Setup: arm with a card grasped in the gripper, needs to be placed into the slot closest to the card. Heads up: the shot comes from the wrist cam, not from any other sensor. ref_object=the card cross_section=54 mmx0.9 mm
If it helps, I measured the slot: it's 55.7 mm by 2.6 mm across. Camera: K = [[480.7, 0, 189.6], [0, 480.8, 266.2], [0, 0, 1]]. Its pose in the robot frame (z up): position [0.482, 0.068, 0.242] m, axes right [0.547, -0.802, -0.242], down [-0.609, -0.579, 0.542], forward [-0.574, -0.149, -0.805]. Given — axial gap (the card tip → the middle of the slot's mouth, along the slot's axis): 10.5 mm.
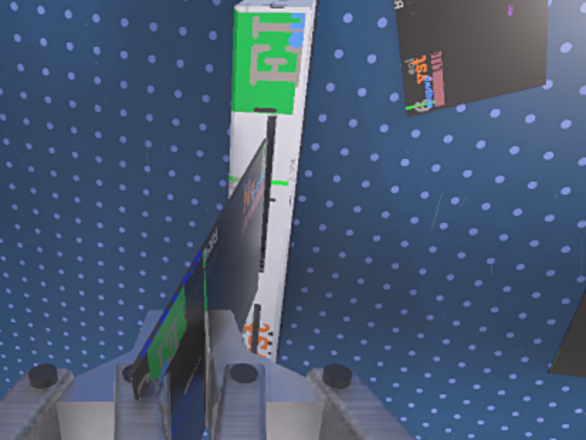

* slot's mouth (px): [265, 202]
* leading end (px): [260, 221]
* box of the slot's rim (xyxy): [256, 115, 276, 274]
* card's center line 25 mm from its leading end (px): [239, 269]
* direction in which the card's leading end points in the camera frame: [0.34, -0.58, 0.74]
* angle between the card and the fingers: 24°
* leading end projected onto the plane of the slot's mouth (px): [264, 206]
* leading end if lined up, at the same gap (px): [261, 217]
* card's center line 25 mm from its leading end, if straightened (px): [249, 265]
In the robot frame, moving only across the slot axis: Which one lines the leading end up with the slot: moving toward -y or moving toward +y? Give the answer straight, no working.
+y
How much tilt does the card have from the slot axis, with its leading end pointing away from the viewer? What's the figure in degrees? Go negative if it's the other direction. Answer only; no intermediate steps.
-5
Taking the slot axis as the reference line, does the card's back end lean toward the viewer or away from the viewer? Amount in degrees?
away, 5°
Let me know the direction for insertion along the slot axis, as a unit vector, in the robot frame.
[0.00, 0.00, -1.00]
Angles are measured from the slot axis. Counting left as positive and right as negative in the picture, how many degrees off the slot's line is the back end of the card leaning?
5°
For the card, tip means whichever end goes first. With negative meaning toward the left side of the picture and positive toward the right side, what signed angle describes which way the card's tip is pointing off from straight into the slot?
+5°
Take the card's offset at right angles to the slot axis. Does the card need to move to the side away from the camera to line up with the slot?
No
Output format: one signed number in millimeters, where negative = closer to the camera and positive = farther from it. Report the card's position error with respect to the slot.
1.5
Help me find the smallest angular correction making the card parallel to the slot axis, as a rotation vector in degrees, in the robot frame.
[2, 7, 0]
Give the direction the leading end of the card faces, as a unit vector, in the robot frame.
[0.12, -0.04, -0.99]
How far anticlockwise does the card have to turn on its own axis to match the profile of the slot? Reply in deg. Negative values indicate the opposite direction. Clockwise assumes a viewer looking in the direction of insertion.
0
